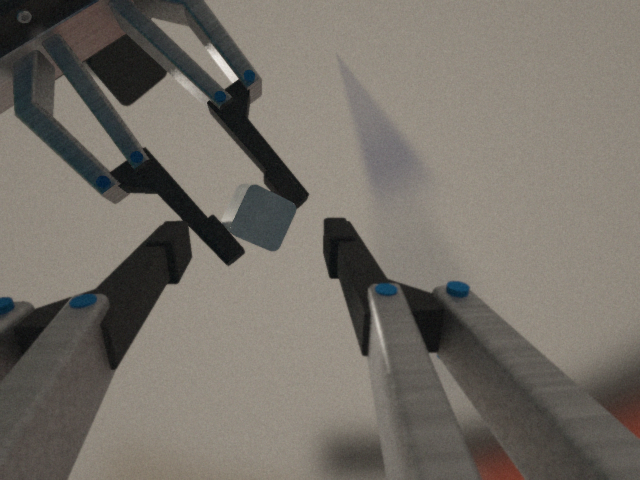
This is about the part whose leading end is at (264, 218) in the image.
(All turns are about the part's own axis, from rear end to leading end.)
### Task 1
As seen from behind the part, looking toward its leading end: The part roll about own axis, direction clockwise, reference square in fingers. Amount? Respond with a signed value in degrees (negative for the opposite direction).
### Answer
26
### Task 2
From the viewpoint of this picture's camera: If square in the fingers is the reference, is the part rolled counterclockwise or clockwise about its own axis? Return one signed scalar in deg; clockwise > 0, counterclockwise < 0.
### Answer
-26
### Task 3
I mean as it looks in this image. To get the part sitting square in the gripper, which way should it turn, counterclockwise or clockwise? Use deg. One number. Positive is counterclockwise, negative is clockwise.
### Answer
-26
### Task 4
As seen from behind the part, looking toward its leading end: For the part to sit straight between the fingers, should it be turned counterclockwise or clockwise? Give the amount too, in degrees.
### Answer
counterclockwise, 26 deg
